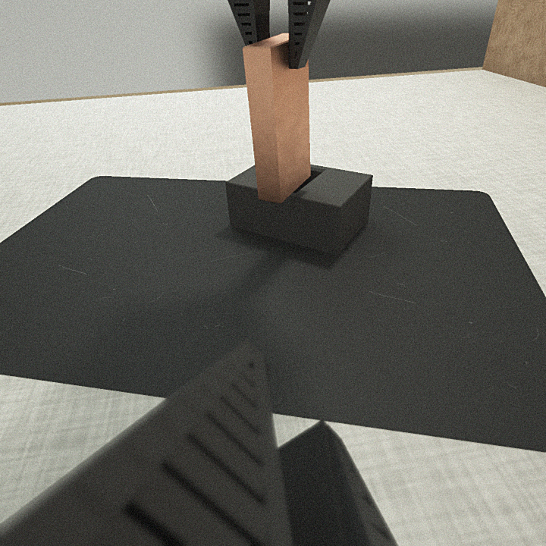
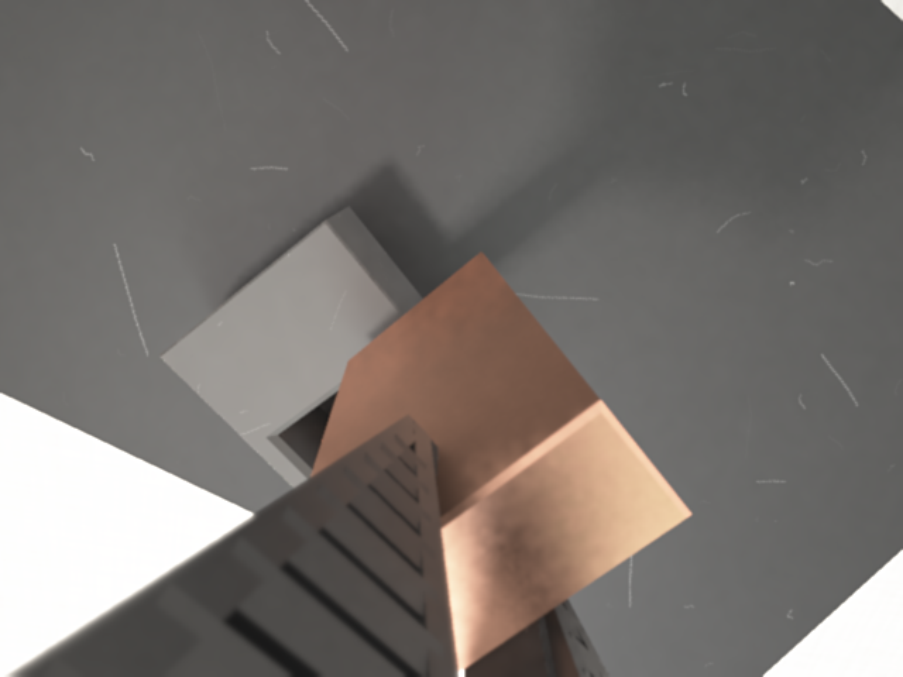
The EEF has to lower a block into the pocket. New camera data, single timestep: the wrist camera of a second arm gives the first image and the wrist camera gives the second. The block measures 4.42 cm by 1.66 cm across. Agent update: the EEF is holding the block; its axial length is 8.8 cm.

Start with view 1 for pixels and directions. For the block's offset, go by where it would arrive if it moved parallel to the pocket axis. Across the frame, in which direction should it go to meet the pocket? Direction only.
right

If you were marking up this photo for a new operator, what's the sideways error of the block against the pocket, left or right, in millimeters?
Left, 9.6 mm

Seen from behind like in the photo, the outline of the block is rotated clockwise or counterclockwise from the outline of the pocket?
counterclockwise

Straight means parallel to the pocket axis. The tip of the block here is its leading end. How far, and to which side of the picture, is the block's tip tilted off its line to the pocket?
1.9° to the right

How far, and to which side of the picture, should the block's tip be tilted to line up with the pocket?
1.9° to the left

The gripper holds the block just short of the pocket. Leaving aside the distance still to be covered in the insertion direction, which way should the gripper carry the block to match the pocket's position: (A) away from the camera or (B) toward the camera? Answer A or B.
A

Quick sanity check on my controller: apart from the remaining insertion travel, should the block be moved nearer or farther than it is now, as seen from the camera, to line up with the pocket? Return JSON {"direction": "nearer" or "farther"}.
{"direction": "farther"}

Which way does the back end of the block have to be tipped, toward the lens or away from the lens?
Away from the lens
